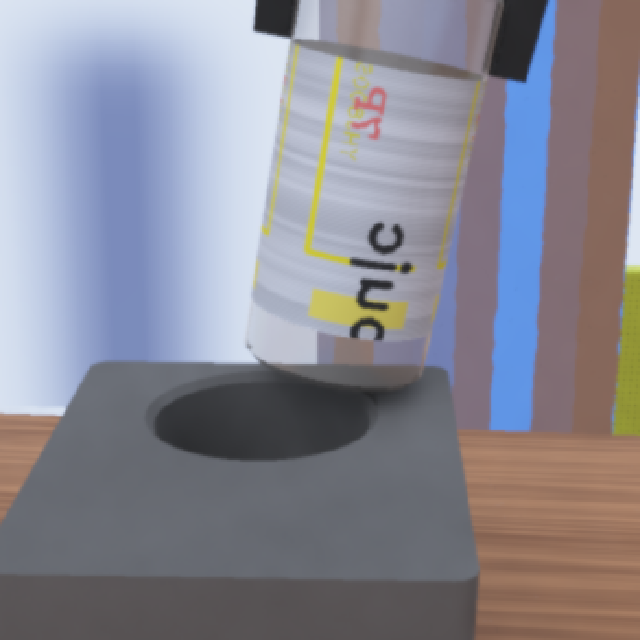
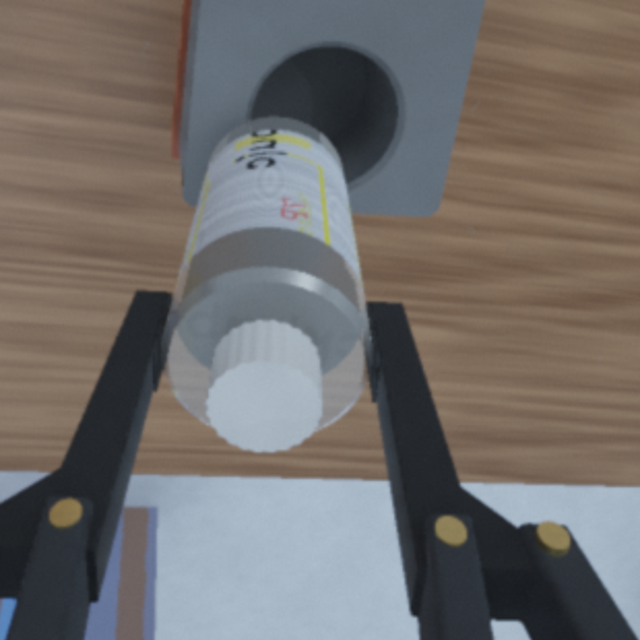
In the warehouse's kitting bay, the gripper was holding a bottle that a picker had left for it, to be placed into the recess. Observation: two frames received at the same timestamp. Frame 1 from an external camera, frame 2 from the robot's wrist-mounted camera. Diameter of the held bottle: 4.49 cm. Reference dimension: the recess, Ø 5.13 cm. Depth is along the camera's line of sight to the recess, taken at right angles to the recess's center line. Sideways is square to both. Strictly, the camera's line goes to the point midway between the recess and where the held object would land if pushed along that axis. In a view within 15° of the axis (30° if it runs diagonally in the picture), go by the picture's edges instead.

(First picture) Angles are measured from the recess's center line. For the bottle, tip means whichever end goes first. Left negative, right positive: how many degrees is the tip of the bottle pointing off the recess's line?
-10°
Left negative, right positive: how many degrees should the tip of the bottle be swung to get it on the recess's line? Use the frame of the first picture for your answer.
10°
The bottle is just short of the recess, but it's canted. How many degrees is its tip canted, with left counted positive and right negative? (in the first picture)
+10°
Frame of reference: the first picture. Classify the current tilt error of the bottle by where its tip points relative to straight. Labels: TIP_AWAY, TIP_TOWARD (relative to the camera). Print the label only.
TIP_TOWARD
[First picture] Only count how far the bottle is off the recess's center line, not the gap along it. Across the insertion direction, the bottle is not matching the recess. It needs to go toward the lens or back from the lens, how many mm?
Toward the lens, 17.8 mm.
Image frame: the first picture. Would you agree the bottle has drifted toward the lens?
No
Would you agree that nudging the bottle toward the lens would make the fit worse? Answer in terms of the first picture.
No
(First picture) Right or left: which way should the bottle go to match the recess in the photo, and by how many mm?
Left, 17.2 mm
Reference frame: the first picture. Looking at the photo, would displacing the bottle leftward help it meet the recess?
Yes
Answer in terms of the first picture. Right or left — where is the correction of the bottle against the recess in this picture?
Left
